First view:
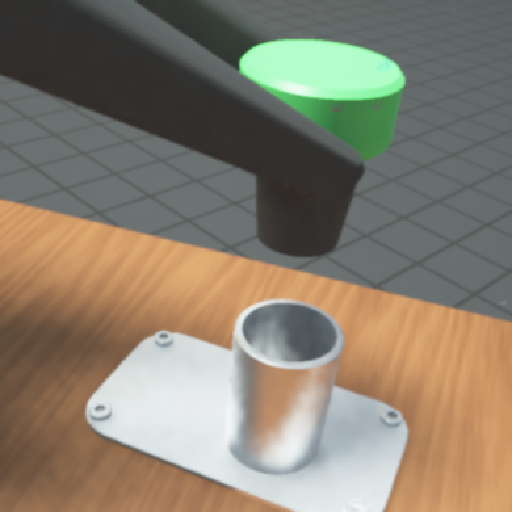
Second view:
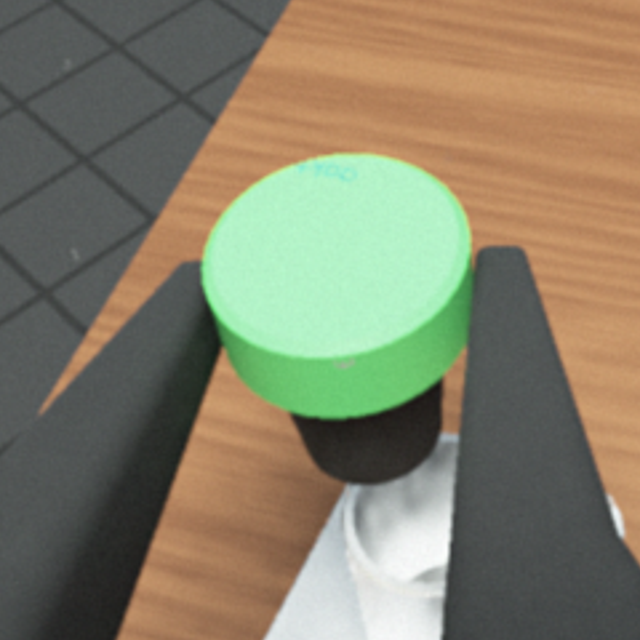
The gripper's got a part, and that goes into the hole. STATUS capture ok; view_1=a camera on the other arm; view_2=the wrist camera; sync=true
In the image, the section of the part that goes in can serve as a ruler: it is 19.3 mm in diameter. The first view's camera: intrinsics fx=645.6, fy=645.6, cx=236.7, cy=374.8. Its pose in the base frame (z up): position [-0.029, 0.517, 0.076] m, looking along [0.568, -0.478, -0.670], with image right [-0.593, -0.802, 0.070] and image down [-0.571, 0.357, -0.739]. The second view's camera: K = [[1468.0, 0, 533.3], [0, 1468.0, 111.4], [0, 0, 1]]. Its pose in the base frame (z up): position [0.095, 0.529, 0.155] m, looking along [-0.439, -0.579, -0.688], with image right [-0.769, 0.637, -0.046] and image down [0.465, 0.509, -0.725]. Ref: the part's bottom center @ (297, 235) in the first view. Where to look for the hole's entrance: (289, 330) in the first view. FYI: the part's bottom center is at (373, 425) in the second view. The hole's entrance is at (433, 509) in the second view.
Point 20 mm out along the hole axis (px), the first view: (302, 248)
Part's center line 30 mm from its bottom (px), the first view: (321, 74)
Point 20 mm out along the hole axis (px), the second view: (417, 416)
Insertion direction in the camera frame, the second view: [0.05, 0.72, 0.69]
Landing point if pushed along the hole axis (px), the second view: (392, 516)
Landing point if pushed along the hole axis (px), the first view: (285, 316)

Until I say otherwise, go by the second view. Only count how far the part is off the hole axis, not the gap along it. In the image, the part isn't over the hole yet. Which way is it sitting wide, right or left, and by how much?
Left, 5 mm

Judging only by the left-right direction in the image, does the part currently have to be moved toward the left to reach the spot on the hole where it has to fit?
No

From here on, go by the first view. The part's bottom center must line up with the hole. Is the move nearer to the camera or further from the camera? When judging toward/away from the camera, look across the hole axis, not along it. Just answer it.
Nearer
